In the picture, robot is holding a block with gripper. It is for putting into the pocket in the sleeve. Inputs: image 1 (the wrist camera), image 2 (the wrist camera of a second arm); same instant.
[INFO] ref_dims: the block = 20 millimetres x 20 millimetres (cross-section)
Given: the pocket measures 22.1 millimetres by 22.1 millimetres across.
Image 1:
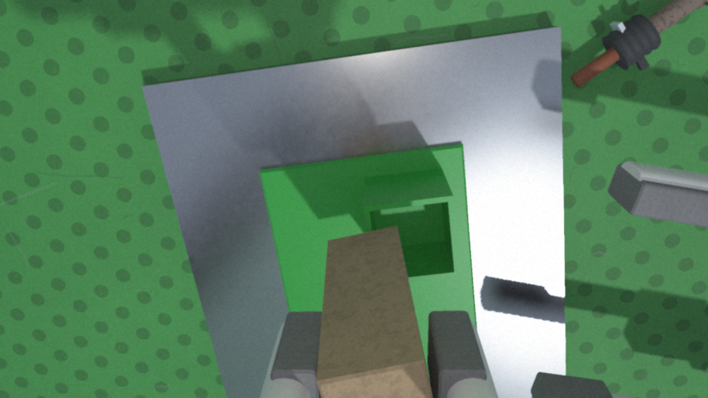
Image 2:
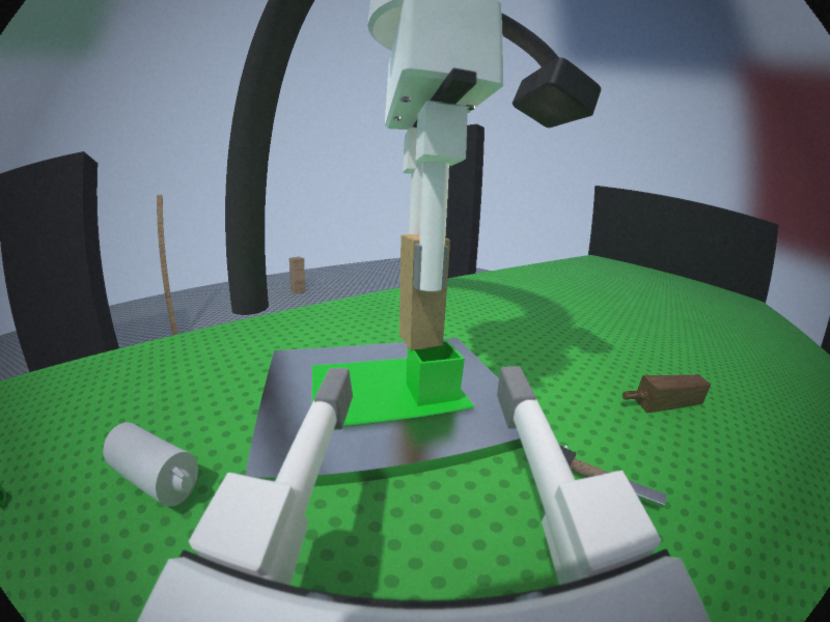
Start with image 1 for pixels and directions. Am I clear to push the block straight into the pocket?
No. Swing the block's rear end 2° left, pivoting on its tip. Twist it 5° clockwise, as seen from its rear end. Move the block 12.8 mm right and 5.3 mm closer to the camera. Then guide it straight in.

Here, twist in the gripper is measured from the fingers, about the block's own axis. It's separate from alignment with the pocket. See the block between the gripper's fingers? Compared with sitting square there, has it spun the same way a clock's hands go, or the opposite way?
It has spun the opposite way to a clock's hands, by 11°.

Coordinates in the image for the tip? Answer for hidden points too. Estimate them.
[369, 262]

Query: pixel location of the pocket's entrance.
[412, 242]

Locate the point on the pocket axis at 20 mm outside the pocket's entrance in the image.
[417, 274]

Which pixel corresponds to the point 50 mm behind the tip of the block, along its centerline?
[378, 374]

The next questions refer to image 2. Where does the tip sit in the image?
[420, 341]

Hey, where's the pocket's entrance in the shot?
[435, 350]

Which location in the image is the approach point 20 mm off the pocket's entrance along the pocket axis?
[437, 317]

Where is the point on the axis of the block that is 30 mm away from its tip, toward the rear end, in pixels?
[422, 292]

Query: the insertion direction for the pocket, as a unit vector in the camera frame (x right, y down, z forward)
[-0.04, 0.95, 0.32]

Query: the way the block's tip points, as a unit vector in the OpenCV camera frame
[-0.03, 0.93, 0.36]

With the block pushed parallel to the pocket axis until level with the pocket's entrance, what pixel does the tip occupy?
[420, 342]

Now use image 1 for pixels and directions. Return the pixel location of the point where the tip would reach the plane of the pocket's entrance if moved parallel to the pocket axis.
[369, 261]
